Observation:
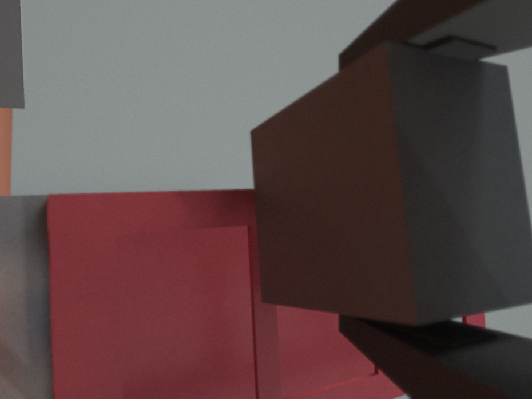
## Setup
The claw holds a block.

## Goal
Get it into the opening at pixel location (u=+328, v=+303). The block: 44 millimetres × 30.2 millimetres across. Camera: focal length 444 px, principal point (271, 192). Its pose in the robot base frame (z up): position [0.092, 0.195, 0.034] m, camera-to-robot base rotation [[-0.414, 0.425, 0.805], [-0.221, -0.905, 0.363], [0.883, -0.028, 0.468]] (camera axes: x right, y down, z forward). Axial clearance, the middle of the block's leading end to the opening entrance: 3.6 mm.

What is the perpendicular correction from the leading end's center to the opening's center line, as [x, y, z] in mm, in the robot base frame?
[9.6, -24.0, 8.1]
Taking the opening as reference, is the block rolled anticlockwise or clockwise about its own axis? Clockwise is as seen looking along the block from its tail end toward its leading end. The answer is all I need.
Clockwise
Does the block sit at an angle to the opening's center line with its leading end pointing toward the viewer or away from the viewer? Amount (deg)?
Away, 1°
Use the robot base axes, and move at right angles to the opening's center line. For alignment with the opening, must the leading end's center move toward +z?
Yes
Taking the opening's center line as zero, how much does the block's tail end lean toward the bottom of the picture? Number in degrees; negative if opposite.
-5
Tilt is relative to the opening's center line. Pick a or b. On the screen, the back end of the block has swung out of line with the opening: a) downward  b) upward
b
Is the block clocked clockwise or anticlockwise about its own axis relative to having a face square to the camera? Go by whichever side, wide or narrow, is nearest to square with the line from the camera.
Clockwise
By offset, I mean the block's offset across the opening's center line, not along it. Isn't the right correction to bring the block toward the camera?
No
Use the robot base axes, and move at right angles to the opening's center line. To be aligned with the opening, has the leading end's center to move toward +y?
No
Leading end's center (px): (306, 213)
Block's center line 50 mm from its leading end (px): (458, 180)
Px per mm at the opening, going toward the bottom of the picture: 3.6
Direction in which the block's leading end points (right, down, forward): [-0.46, 0.15, 0.88]
